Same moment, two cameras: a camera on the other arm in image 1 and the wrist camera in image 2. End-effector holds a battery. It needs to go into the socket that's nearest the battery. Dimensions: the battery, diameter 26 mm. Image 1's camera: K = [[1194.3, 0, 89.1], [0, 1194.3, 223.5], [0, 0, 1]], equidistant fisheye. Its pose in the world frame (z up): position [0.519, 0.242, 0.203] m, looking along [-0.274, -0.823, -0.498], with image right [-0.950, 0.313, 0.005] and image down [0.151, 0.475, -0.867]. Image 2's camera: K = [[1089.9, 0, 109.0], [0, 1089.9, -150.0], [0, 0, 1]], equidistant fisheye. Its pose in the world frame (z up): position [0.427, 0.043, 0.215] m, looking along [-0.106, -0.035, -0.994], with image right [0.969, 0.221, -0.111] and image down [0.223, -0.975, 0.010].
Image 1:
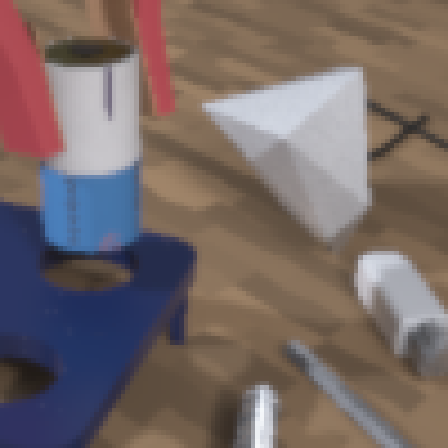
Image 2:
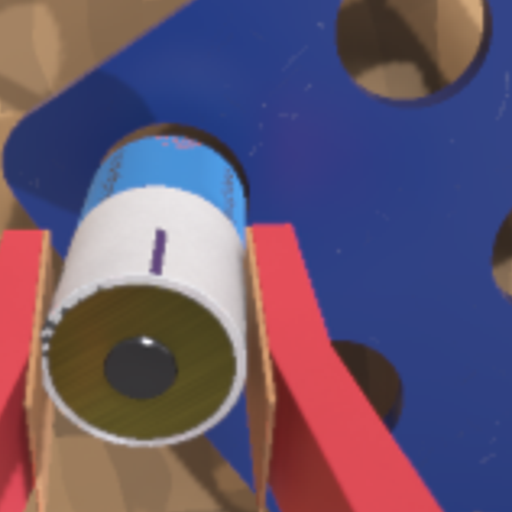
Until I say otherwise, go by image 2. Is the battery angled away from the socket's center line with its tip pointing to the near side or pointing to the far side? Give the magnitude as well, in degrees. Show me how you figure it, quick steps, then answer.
Tip at (166, 208)
50 mm back along its center line: (141, 365)
If it were straight, that would be at (140, 339)
The difference has a component of 25.8 px to the far side
At about 7.04 px/mm, that's 25.8 / 7.04 = 3.7 mm
Its back end leans asin(3.7 / 50) = 4° that way, so its tip points to the near side
Final answer: 4° to the near side
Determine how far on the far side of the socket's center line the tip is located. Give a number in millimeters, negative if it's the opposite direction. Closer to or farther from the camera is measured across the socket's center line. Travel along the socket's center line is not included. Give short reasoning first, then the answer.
Image 2: tip at (166, 208), socket at (171, 198)
Image 1: tip at (92, 230), socket at (87, 263)
Let g be the gap along the axis, d the offset away from image 2's camera, and s the offset to the right in image 2
s ≈ -0.6 mm
In image 2 it looks 1.7 mm out along the axis: 0.33 g + 0.94 d = 1.7
In image 1 it looks 8.7 mm out along the axis: 0.85 g + 0.49 d - 0.2 s = 8.7
Solving: g = 11.3 mm, d = -2.2 mm
Final answer: -2.2
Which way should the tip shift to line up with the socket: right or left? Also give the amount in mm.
0.6 mm right
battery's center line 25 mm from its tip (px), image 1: (89, 144)
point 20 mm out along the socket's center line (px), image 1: (88, 199)
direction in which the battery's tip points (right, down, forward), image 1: [0.03, 0.90, 0.44]
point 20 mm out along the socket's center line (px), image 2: (164, 238)
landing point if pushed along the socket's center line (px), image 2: (170, 186)
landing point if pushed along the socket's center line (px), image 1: (92, 266)
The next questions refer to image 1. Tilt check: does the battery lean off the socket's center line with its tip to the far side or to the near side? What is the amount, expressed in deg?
4° to the near side
